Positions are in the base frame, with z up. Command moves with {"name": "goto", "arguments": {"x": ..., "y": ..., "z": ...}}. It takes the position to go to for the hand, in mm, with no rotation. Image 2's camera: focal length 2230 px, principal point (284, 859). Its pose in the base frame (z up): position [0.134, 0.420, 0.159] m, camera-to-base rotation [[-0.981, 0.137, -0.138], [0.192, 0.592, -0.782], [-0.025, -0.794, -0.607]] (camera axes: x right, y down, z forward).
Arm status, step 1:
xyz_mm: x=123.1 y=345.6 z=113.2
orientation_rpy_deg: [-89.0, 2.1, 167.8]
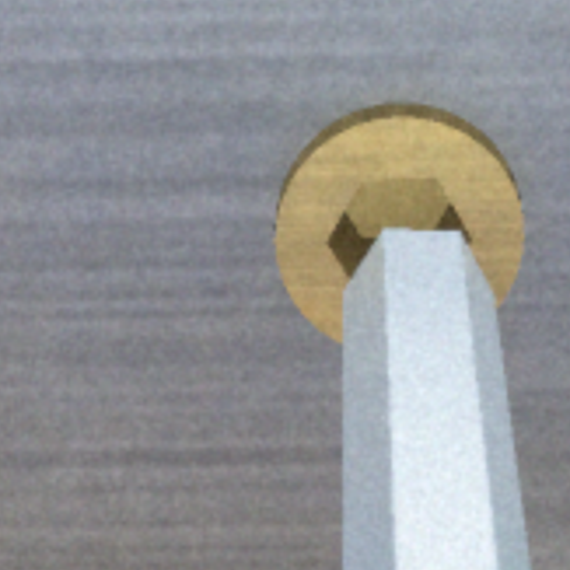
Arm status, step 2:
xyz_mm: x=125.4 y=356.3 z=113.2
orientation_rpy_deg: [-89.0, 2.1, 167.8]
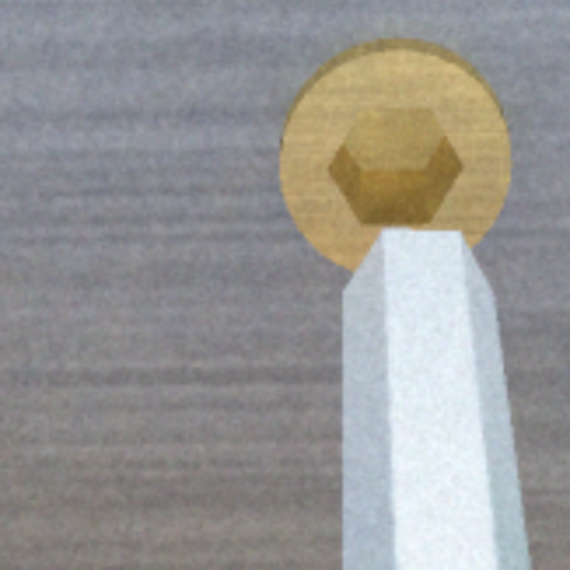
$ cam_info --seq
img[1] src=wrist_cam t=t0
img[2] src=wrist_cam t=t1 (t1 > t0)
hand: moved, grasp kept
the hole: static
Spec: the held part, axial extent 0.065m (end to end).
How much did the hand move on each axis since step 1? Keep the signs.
x=2.3 y=10.7 z=0.0
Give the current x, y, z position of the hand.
x=125.4 y=356.3 z=113.2
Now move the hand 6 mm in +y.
{"name": "goto", "arguments": {"x": 125.4, "y": 362.3, "z": 113.2}}
